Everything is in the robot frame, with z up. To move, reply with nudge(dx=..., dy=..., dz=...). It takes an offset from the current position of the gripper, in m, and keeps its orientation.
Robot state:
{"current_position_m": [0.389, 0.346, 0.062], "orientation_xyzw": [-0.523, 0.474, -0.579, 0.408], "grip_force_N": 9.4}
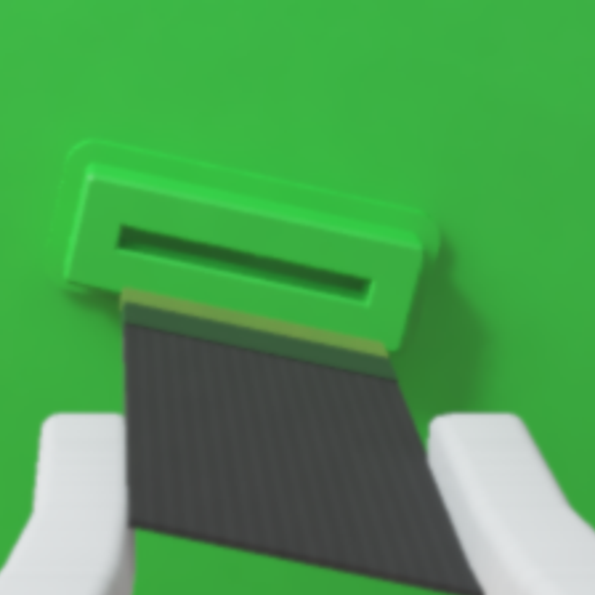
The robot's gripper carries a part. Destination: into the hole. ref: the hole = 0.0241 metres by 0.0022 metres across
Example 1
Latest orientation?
[-0.523, 0.474, -0.579, 0.408]

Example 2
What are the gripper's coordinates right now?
[0.389, 0.346, 0.062]
